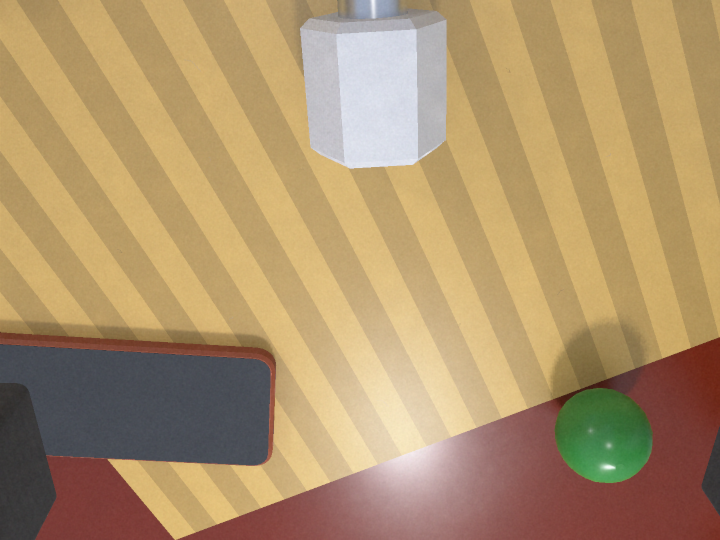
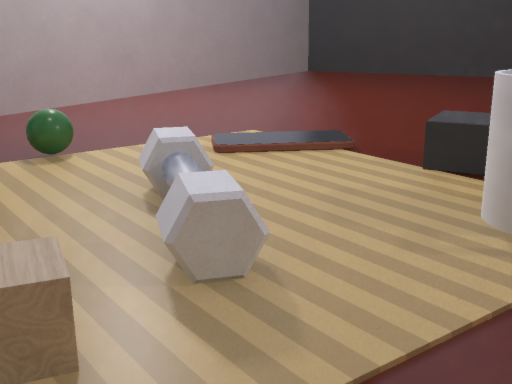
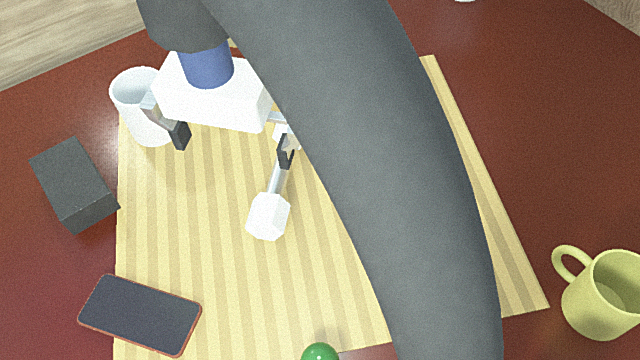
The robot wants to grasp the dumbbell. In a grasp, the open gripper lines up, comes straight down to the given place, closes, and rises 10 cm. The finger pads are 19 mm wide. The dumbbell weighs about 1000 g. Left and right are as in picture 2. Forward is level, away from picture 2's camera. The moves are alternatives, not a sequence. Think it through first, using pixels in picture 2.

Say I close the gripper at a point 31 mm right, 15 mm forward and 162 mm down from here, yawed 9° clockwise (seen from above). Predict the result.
Open fingertips: (159, 146) and (285, 144)
Their height above the table: 27 mm
Way in: clear.
The fingers overlap it by 16 mm from their tips.
They only catch its edge, so the first finger pushes it aside.
Answer: A finger catches its edge, and pushes it aside.

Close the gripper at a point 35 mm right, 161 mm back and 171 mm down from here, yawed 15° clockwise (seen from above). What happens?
Open fingertips: (116, 228) and (311, 231)
Their height above the table: 17 mm
Way in: clear.
The fingers overlap it by 27 mm from their tips.
Width at the pads: 60 mm
Once gripped, the pads press on it about 10° from head-on.
Weight: about 1000 g
Center of mass: (189, 186), 70 mm horizontally from the middle of where it's gripped
That's more twist than the pads can resist.
Answer: It swings in the fingers, since they grip too far from its center of mass.
